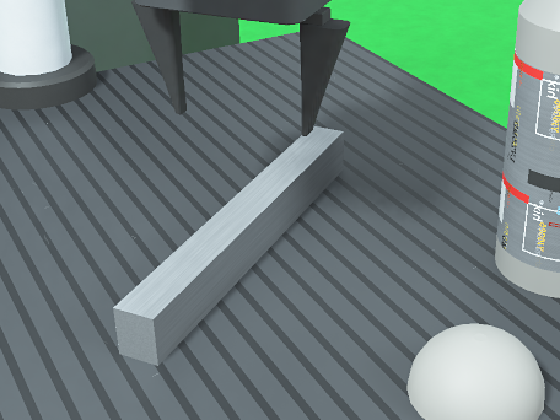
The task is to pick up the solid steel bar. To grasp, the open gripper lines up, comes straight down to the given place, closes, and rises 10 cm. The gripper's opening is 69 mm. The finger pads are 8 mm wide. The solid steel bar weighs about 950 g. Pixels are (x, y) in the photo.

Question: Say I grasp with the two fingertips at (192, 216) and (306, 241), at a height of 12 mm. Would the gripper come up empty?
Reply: Yes.
